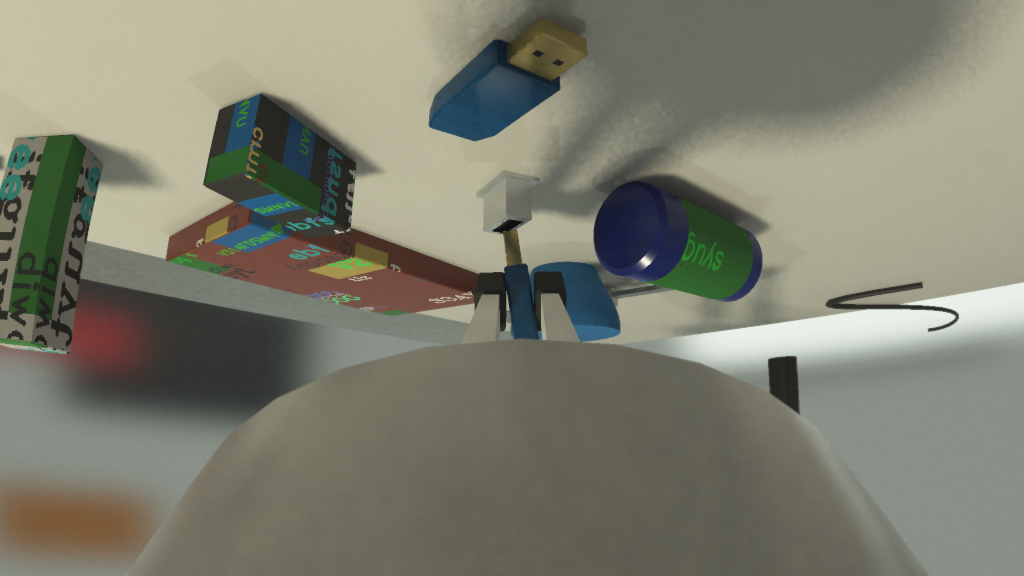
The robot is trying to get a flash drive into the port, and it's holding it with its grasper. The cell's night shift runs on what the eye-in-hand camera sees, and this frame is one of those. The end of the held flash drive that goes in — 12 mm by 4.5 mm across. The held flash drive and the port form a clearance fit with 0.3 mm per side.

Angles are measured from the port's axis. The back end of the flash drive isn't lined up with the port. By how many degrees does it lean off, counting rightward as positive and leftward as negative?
+8°
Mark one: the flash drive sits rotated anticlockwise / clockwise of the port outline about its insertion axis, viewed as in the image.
anticlockwise
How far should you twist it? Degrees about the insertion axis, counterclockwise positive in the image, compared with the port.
-29
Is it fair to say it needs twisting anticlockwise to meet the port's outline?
No
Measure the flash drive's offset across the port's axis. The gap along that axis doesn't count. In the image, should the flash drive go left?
Yes
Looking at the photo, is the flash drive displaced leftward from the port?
No
